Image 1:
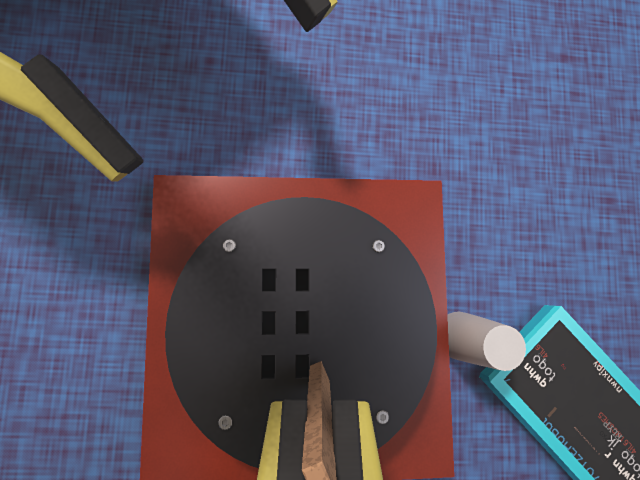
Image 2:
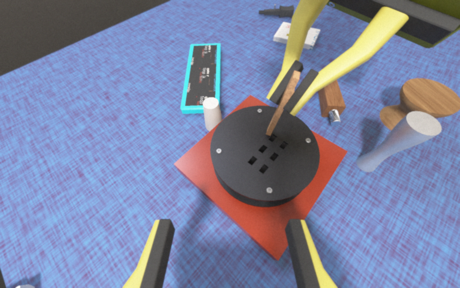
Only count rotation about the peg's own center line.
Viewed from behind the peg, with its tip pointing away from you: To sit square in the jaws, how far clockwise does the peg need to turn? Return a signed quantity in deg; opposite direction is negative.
23

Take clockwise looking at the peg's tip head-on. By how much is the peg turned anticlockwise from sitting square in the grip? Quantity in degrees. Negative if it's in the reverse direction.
-23
